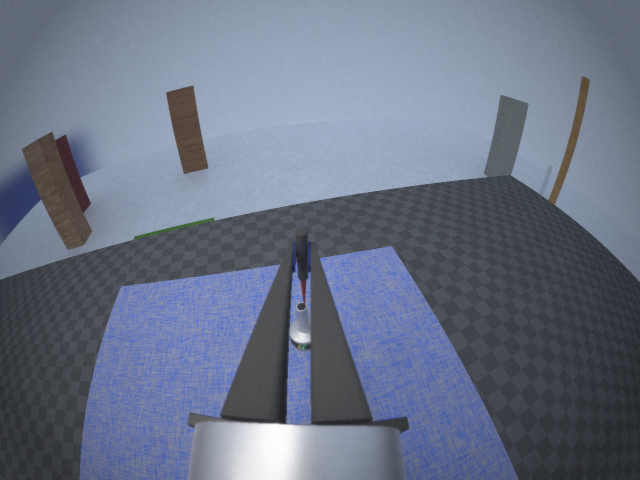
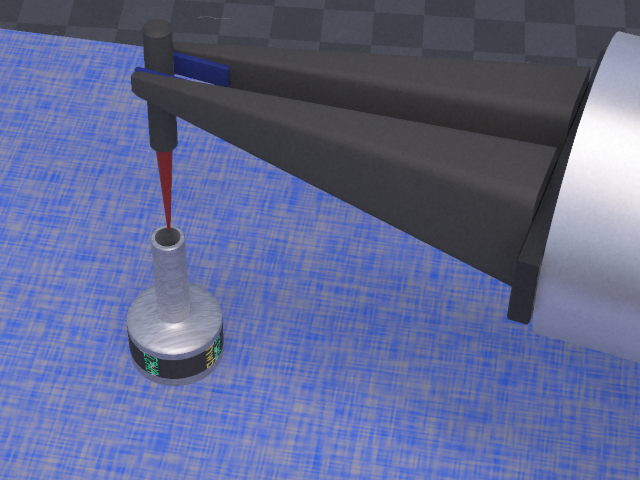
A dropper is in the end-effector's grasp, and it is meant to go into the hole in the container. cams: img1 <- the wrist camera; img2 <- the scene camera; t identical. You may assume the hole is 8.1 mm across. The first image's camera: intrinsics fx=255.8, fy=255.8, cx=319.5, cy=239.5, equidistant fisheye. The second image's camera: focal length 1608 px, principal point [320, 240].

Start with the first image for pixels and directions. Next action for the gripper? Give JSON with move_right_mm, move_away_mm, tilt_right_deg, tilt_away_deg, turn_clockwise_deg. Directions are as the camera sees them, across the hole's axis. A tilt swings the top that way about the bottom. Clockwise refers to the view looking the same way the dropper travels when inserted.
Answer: {"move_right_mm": -2.6, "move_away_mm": -0.4, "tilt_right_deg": -2, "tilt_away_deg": 0, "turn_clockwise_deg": 0}
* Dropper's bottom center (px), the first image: [304, 305]
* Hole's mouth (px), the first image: [301, 306]
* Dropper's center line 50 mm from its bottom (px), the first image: [302, 263]
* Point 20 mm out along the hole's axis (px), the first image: [299, 292]
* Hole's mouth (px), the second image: [167, 236]
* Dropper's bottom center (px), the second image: [168, 228]
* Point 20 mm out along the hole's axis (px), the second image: [164, 192]
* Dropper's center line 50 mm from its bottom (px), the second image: [161, 107]
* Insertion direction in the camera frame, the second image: [-0.01, 0.67, 0.74]
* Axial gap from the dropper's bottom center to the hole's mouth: 0.001 m
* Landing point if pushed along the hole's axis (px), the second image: [169, 230]
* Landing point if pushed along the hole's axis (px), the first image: [304, 305]
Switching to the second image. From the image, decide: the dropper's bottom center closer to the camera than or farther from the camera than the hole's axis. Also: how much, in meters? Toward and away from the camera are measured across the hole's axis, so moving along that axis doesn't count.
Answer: Farther, 0.003 m
